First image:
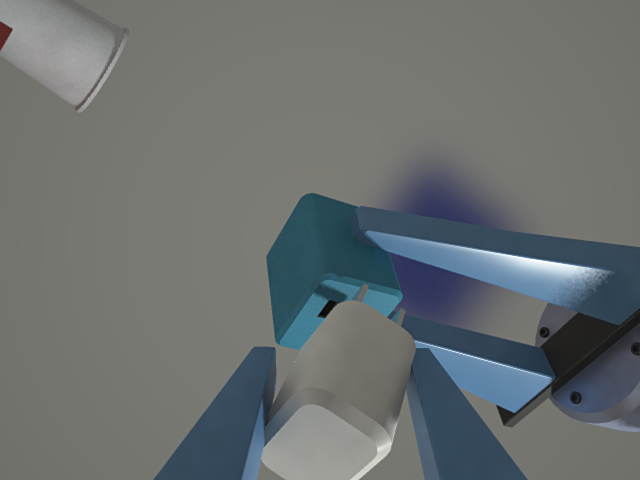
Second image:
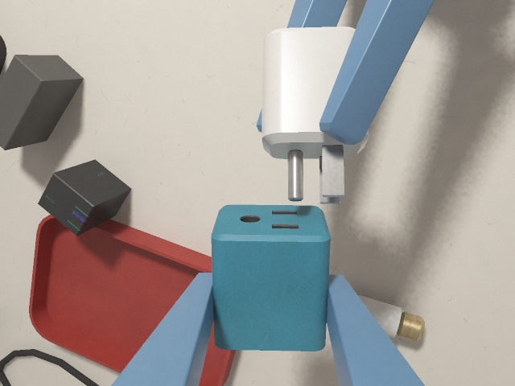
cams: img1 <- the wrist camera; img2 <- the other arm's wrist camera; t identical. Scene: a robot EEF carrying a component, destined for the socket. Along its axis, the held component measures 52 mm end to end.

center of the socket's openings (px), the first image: (338, 323)
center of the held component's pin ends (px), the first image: (369, 313)
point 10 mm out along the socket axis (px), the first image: (343, 349)
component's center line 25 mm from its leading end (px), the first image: (348, 370)
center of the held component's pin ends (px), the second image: (314, 200)
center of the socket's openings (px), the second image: (268, 219)
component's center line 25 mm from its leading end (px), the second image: (313, 122)
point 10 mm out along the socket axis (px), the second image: (268, 188)
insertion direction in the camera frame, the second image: [0.00, 0.95, 0.30]
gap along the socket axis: 7 mm
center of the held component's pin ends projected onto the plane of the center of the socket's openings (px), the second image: (314, 221)
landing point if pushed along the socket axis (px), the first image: (365, 295)
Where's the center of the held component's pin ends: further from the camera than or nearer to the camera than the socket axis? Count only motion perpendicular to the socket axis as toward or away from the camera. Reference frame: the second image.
nearer
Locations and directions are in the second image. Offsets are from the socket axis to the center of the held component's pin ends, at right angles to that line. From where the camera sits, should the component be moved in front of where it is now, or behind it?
behind
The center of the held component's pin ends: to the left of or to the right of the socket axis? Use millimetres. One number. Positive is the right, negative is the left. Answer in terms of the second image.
+14
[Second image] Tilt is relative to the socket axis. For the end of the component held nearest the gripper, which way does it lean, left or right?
left
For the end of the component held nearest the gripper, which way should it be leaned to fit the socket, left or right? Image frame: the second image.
right
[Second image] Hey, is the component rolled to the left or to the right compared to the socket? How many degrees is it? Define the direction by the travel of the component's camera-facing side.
2.1° left
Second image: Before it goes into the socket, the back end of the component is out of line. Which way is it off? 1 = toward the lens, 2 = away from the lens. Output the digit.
2
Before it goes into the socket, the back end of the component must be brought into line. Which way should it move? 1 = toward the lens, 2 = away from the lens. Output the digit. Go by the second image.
1
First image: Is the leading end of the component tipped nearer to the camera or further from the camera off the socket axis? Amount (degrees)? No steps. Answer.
17.5° further
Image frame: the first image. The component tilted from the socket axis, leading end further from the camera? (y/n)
yes
